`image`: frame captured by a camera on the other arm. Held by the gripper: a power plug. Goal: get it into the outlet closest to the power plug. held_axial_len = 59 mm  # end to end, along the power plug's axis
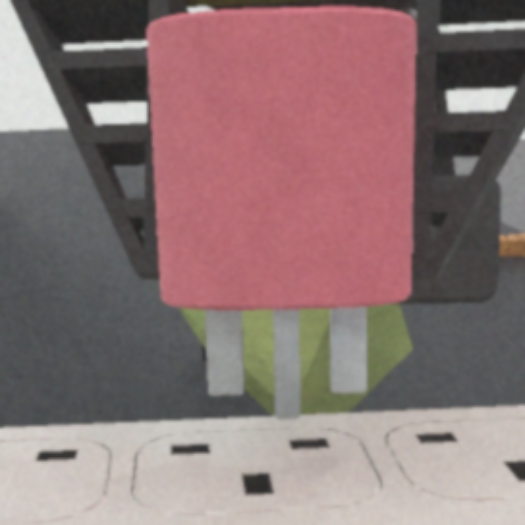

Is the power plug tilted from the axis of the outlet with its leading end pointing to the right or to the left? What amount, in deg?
Right, 1°
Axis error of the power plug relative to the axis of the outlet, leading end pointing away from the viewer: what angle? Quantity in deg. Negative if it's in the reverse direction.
-6
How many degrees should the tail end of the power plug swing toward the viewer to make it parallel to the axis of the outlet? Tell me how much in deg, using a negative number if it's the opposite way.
+6
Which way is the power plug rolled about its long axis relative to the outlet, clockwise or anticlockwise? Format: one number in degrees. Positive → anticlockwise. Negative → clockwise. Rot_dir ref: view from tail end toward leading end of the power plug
-6
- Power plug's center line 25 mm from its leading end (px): [285, 255]
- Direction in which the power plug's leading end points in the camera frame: [0.02, 0.96, 0.28]
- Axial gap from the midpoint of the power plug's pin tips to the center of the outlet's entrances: 11.2 mm
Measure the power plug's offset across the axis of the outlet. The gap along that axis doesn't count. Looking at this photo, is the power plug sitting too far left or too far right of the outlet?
It's sitting too far right.
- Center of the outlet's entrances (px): [254, 466]
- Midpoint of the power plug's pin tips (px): [287, 404]
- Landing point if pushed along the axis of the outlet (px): [287, 464]
